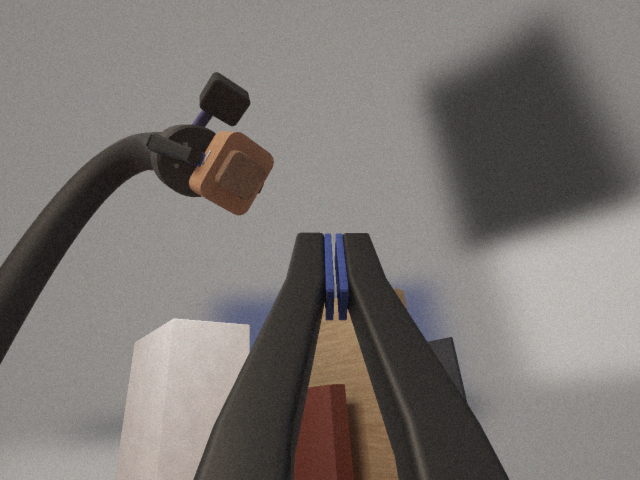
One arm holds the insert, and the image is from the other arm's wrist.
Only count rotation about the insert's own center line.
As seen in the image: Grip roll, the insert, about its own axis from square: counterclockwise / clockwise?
clockwise
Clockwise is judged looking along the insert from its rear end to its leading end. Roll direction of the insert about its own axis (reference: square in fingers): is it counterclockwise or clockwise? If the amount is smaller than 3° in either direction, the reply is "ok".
counterclockwise
